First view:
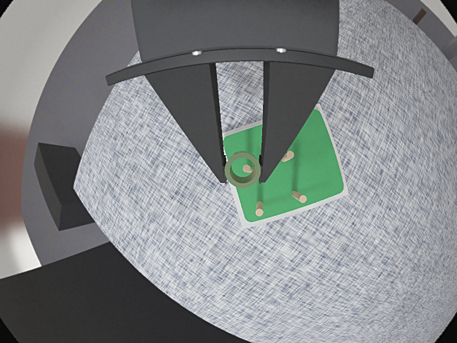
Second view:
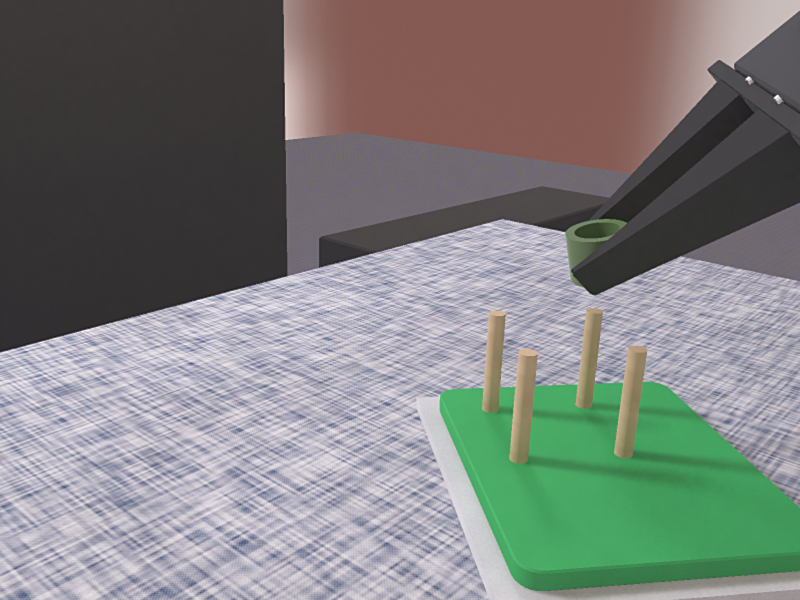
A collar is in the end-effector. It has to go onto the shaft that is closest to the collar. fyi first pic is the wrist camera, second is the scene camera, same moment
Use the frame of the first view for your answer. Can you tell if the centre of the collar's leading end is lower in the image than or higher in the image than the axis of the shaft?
Higher
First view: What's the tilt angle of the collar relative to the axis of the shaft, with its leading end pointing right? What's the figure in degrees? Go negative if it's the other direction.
-6
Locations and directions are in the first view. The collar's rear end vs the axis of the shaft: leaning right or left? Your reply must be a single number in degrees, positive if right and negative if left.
+6
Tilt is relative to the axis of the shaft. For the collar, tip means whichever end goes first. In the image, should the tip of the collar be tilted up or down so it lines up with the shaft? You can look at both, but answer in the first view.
down
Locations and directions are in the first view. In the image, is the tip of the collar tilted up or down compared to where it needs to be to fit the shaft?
up
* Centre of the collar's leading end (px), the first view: [242, 166]
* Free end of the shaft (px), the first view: [246, 168]
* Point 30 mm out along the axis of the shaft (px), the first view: [242, 166]
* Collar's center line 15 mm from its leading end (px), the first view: [242, 169]
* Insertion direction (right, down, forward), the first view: [0.20, 0.04, 0.98]
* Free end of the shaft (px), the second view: [594, 310]
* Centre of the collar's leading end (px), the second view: [601, 276]
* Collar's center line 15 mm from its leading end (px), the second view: [597, 237]
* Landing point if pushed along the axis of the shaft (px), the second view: [597, 309]
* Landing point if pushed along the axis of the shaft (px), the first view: [244, 166]
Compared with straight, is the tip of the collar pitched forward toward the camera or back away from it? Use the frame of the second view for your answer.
The tip is pitched back away from the camera.
